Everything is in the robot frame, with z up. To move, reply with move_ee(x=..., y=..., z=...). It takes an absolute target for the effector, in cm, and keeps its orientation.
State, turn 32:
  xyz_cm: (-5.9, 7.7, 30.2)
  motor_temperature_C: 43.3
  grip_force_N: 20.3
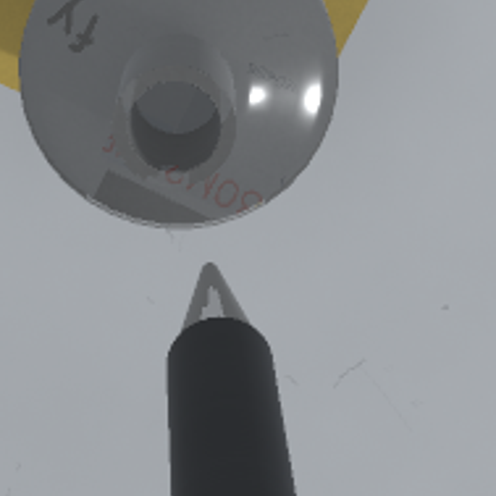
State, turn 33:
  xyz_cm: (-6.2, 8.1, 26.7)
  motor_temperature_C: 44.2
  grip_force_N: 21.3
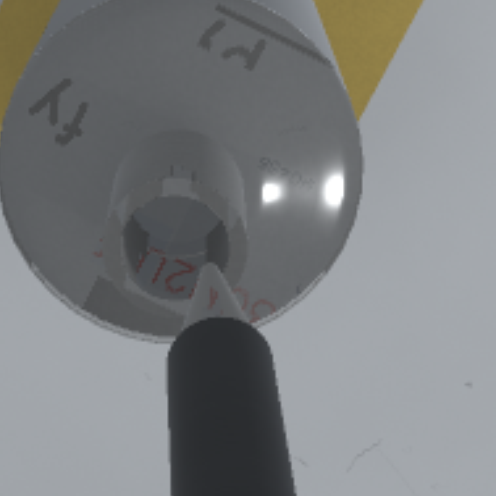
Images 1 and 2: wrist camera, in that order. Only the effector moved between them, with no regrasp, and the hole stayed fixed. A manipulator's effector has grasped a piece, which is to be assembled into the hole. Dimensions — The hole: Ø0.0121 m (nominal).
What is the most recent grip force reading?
21.3 N
